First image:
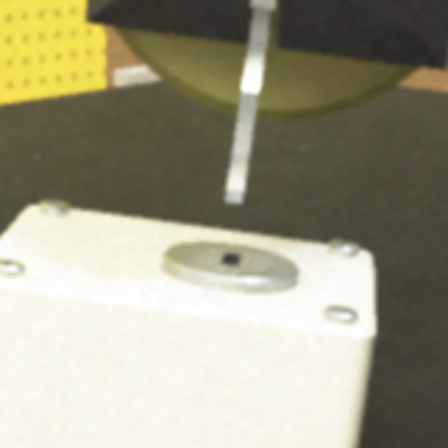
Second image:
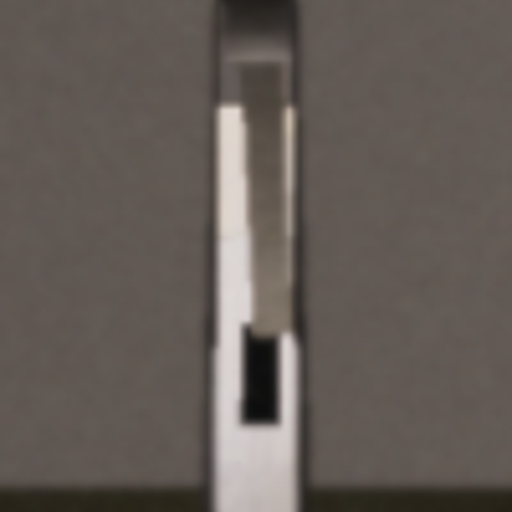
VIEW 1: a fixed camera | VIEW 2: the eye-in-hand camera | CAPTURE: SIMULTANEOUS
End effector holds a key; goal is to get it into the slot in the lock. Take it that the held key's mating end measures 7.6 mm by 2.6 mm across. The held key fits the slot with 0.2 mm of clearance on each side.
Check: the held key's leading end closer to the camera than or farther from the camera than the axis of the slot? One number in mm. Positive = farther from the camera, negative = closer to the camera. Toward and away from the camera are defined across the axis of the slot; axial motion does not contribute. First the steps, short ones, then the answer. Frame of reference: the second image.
The second image: tip at (272, 313), slot at (260, 374)
The first image: tip at (234, 199), slot at (231, 259)
Let g be the gap along the axis, d the offset away from the second image's camera, and s the offset to the right in the second image
s ≈ 0.8 mm
In the second image it looks 4.0 mm out along the axis: 0.4 g + 0.91 d - 0.01 s = 4.0
In the first image it looks 9.5 mm out along the axis: 0.97 g - 0.25 d + 0.01 s = 9.5
Solving: g = 9.8 mm, d = 0.1 mm
=> +0.1
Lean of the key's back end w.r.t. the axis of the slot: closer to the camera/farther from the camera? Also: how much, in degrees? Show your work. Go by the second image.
Tip at (272, 313)
20 mm back along its center line: (265, 124)
If it were straight, that would be at (274, 169)
The difference has a component of 46.8 px farther from the camera
At about 14.56 px/mm, that's 46.8 / 14.56 = 3.2 mm
Its back end leans asin(3.2 / 20) = 9° that way, so its tip points closer to the camera
=> 9 deg farther
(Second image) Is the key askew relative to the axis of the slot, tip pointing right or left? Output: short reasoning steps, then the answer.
Tip at (272, 313)
20 mm back along its center line: (265, 124)
If it were straight, that would be at (274, 169)
The difference has a component of 9.4 px left
At about 16.59 px/mm, that's 9.4 / 16.59 = 0.6 mm
Its back end leans asin(0.6 / 20) = 2° that way, so its tip points right
=> Right
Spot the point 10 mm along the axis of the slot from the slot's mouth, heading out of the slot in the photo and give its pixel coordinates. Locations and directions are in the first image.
(239, 199)
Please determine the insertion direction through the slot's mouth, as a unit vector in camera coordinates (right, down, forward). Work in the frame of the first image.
[-0.12, 0.95, 0.29]
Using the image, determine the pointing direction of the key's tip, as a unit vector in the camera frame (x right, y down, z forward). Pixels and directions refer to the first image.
[-0.14, 0.89, 0.44]
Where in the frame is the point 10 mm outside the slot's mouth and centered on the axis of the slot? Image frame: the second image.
(260, 312)
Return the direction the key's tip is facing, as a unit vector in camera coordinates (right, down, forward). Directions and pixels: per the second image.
[0.03, 0.70, 0.71]
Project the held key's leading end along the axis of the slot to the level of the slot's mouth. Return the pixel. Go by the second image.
(272, 374)
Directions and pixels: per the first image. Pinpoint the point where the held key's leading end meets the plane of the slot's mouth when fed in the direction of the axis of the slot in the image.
(226, 258)
